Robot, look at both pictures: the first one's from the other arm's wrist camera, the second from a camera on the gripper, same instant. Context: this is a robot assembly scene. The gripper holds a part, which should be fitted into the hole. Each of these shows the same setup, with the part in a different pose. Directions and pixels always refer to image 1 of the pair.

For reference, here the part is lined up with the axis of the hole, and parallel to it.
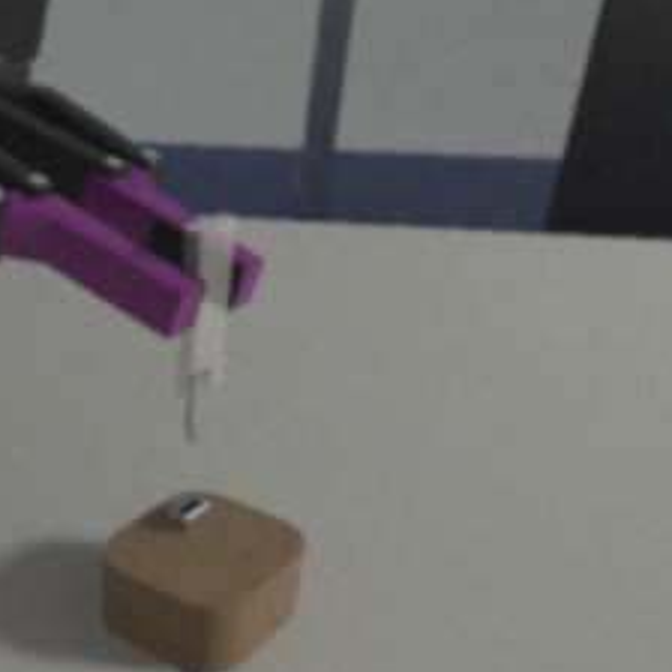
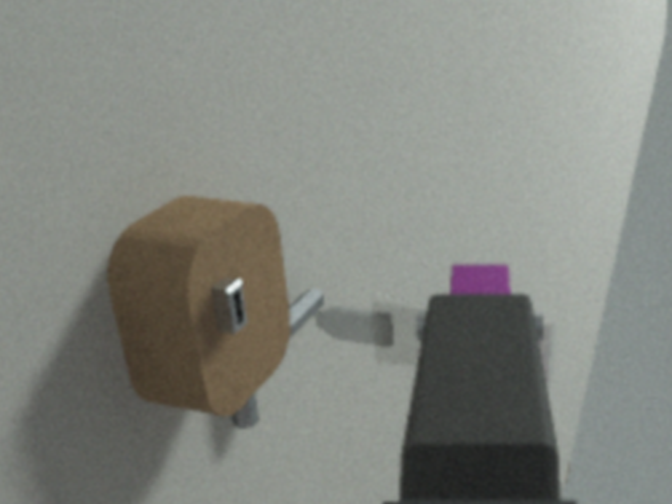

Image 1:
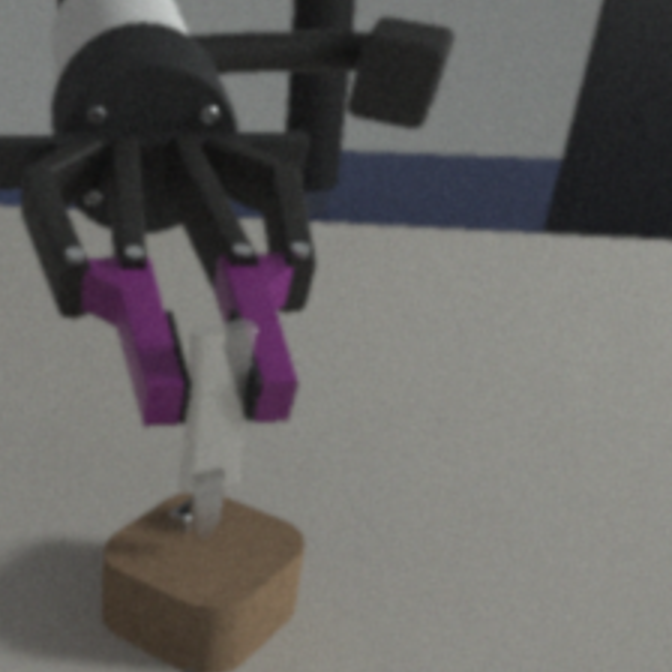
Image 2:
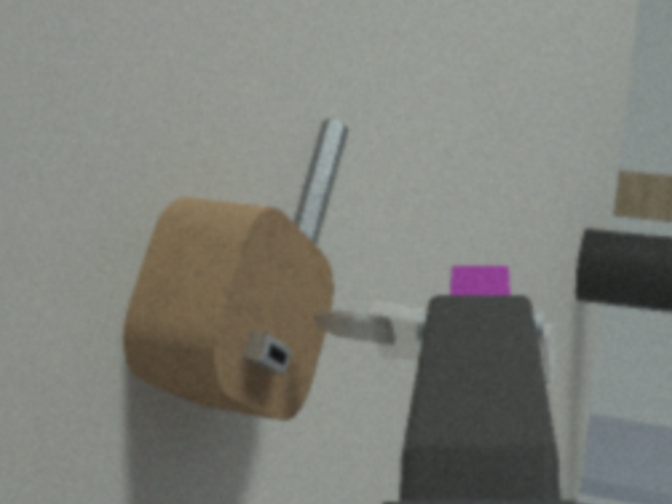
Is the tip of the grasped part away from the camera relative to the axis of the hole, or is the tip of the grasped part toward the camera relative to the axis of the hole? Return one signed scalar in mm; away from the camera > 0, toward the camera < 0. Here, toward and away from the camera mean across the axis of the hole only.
-15.4
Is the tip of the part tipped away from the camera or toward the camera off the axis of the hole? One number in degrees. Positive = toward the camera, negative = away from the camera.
0
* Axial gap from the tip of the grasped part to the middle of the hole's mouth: 1.0 mm

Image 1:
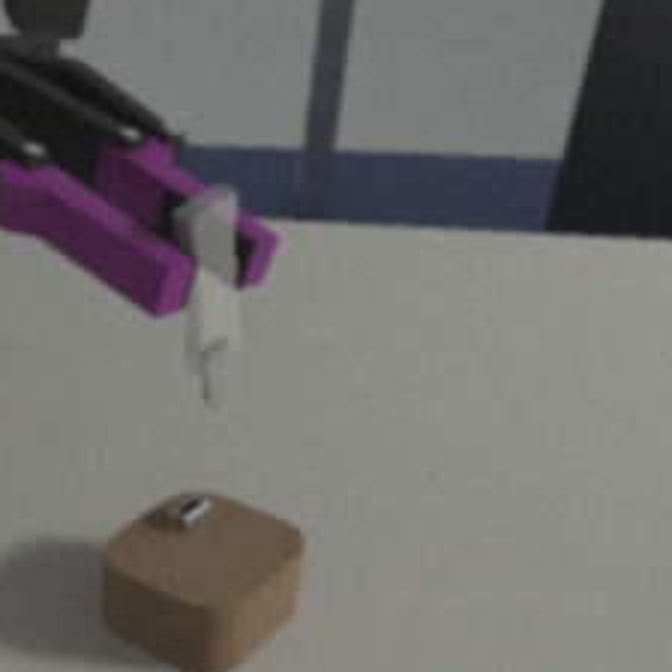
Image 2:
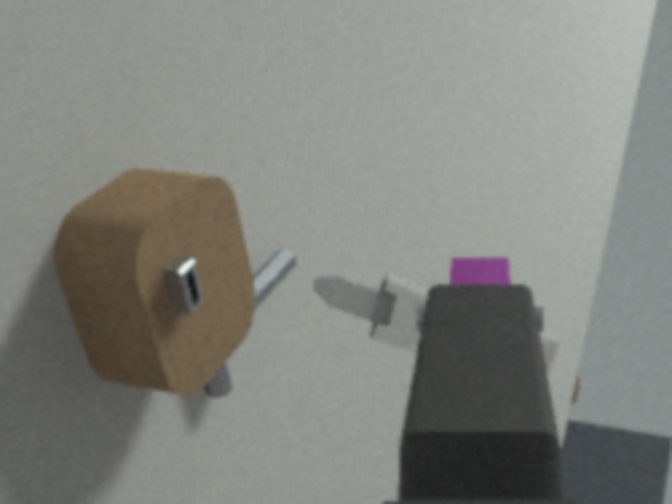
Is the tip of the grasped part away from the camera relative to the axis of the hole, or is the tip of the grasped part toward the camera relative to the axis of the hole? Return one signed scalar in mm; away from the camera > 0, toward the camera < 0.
1.0
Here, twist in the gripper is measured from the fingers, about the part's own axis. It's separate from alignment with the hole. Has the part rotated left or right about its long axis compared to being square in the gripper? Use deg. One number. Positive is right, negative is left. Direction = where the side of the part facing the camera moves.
0
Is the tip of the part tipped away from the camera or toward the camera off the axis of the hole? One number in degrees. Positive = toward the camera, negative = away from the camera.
-13
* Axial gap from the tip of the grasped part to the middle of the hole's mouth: 28.9 mm
